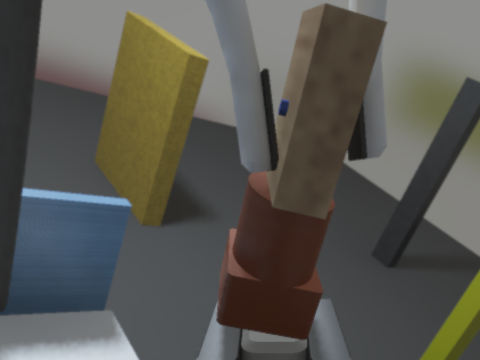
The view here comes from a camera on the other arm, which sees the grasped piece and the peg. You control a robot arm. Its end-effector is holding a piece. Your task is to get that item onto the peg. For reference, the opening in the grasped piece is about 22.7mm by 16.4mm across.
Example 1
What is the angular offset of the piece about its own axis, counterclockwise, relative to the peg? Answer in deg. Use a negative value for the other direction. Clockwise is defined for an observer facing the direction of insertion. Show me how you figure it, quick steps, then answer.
Across its leading end, its midline runs from (218, 295) to (301, 311)
Matched to the peg, that would run from (218, 293) to (301, 312)
So it's rolled about 3° counterclockwise
So: 3

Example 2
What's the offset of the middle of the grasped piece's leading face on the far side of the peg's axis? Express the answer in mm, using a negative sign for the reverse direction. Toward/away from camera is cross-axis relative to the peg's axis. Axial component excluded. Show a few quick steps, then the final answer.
Leading end at (260, 303), peg at (274, 320)
Gap along the axis ≈ 4.6 mm
Pushed straight on, it lands at (260, 320)
Its miss has a component of 0.2 px away from the camera
Scale that way ≈ 2.27 px/mm
Offset = 0.2 / 2.27 = 0.1 mm
So: 0.1

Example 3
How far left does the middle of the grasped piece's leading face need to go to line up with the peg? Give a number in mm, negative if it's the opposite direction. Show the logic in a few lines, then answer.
Leading end at (260, 303), peg at (274, 320)
Gap along the axis ≈ 4.6 mm
Pushed straight on, it lands at (260, 320)
Its miss has a component of 13.7 px left
Scale that way ≈ 4.27 px/mm
Offset = 13.7 / 4.27 = 3.2 mm
So: -3.2

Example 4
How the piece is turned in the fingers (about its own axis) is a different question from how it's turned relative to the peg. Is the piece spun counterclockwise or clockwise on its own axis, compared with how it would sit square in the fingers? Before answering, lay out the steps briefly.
Across its leading end, its midline runs from (218, 295) to (301, 311)
Square in the fingers, that would run from (218, 299) to (299, 306)
So it's rolled about 12° clockwise
So: Clockwise

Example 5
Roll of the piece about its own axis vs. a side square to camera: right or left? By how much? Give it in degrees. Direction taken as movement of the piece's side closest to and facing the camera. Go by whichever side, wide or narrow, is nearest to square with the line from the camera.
Right, 9°

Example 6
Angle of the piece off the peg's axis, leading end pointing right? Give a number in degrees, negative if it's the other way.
-14

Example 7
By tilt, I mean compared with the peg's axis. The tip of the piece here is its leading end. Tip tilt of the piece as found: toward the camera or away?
As found, the tip is tilted 2° toward the camera.
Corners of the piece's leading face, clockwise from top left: (220, 270), (296, 286), (308, 341), (215, 324)
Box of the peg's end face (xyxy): [248, 301, 299, 341]
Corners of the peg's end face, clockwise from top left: (252, 301), (296, 301), (299, 341), (248, 341)
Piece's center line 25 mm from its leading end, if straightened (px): (259, 197)
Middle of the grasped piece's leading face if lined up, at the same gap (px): (274, 303)
